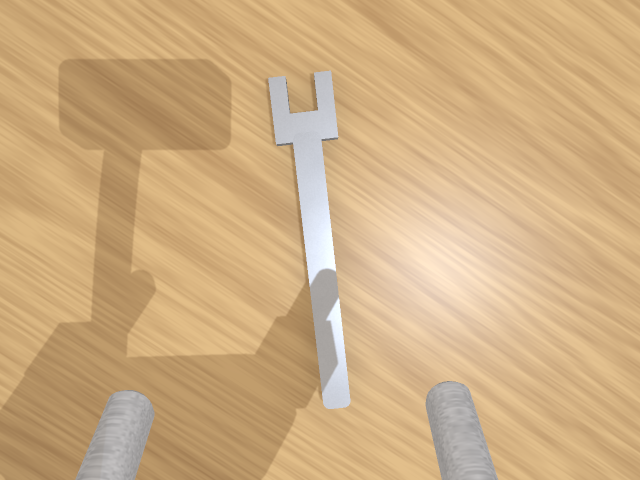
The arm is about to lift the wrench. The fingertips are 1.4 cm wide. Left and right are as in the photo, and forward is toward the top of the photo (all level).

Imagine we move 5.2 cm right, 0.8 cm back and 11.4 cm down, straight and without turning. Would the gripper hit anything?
Yes

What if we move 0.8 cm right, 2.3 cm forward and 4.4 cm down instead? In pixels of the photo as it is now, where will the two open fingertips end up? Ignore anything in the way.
[219, 287] and [424, 281]
